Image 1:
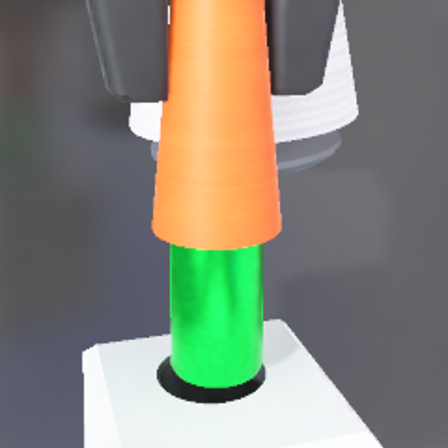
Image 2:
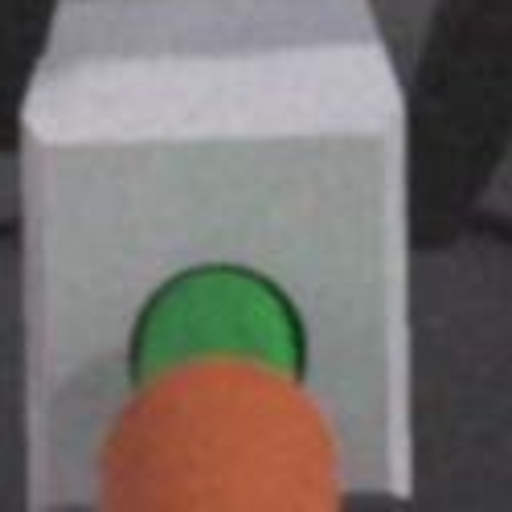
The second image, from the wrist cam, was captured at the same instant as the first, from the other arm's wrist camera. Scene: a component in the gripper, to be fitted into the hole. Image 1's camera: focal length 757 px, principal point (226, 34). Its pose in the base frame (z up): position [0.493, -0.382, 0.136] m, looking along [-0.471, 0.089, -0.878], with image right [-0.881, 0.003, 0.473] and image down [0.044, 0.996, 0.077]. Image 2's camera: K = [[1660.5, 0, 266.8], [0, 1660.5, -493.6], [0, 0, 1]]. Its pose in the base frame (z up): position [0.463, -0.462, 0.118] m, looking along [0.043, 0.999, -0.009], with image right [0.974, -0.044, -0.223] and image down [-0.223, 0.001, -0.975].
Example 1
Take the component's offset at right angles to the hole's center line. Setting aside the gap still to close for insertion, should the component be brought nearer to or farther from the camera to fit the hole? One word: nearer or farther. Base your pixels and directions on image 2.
farther
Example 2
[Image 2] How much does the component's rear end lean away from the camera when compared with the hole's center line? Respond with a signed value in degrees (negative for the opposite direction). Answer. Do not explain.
+0.1
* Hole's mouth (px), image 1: (211, 372)
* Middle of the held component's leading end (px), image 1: (216, 363)
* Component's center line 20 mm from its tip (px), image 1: (216, 212)
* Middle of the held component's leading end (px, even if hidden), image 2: (215, 343)
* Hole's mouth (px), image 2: (218, 353)
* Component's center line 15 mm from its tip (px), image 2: (217, 450)
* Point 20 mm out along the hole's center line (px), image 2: (221, 501)
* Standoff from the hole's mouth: 2 mm
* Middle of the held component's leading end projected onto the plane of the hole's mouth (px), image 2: (215, 329)
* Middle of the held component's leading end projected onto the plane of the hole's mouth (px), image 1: (216, 379)
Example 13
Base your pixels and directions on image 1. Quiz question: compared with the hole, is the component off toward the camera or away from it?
Toward it
